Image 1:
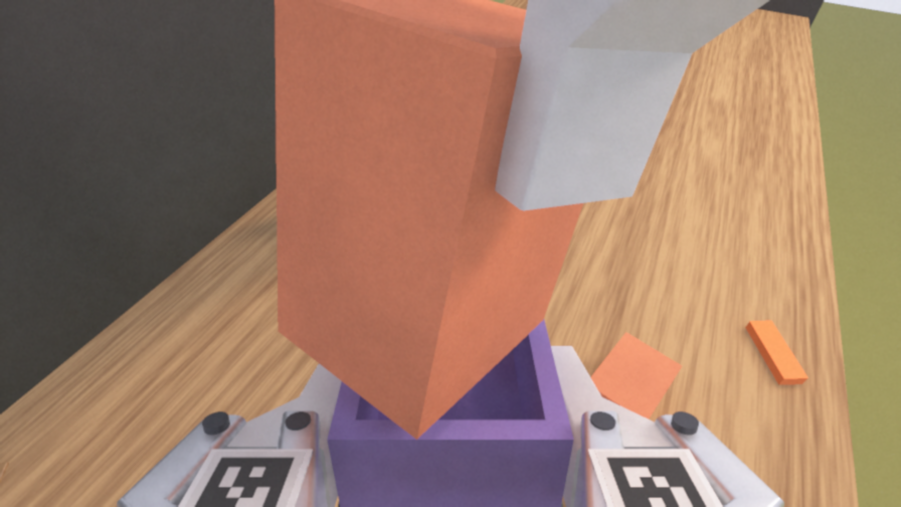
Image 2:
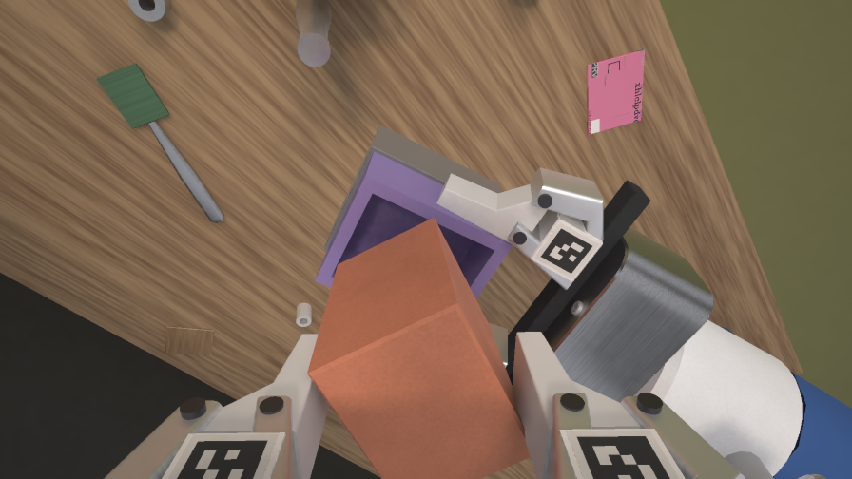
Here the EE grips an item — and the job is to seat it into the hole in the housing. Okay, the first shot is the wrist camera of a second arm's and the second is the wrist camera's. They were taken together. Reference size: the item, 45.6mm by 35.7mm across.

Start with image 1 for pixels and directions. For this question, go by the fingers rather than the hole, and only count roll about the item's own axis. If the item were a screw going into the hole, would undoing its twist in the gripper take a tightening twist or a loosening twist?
It would take a tightening twist of 26 degrees.
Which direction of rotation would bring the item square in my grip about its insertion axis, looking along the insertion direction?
Clockwise
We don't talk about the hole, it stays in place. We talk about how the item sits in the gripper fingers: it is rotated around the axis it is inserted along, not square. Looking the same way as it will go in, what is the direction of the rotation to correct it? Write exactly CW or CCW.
CW
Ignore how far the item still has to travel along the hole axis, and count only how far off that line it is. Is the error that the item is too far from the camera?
No
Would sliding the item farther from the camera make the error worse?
No
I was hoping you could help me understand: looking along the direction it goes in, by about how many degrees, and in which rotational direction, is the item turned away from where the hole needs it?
37° clockwise
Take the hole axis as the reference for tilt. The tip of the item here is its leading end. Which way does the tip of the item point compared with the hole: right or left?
Left
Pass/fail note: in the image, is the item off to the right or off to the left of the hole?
Off to the left
